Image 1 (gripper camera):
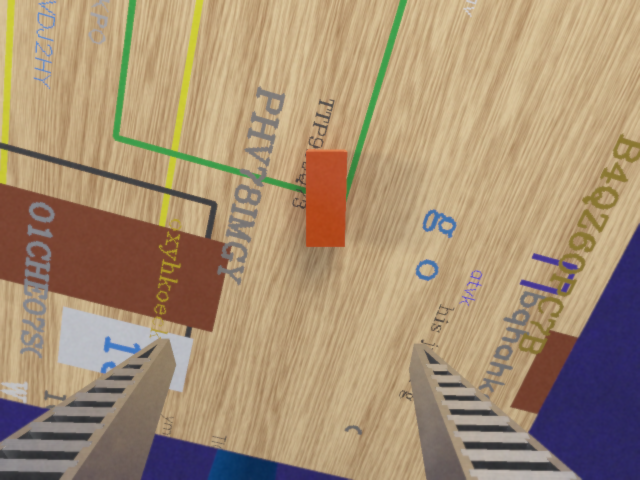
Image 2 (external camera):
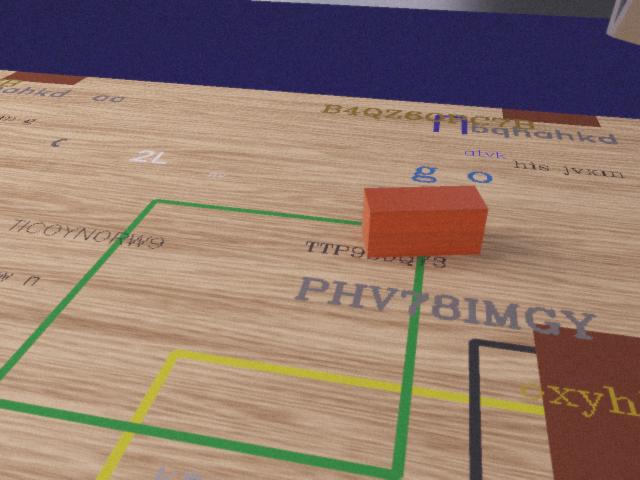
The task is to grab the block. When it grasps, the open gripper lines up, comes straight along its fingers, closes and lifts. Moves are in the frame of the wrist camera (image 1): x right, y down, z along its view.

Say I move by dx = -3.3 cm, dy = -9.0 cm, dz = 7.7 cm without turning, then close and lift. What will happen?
A finger hits the block on the way in.

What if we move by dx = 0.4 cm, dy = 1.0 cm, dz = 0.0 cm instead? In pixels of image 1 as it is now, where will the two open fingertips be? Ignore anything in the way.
[185, 381] and [423, 386]

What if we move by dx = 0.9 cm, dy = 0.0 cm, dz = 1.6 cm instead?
[211, 339] and [424, 344]

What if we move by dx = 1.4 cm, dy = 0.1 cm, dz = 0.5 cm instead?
[216, 350] and [446, 355]

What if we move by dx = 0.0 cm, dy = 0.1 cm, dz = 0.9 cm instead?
[181, 347] and [404, 352]
